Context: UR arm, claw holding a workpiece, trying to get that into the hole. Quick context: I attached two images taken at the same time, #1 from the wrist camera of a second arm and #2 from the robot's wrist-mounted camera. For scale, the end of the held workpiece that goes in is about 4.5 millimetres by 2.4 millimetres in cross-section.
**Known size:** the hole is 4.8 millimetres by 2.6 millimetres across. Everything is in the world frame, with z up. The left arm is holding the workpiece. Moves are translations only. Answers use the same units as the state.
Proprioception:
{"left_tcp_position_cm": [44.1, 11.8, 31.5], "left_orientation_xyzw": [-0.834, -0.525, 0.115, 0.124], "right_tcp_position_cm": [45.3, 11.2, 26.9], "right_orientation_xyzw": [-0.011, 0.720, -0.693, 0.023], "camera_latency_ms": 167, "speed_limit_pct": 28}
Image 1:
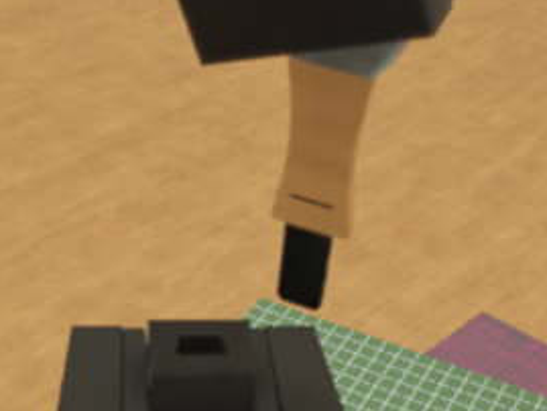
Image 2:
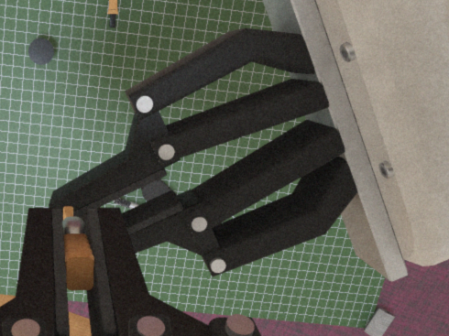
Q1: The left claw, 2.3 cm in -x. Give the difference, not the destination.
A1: [-2.3, 0.0, 0.0]
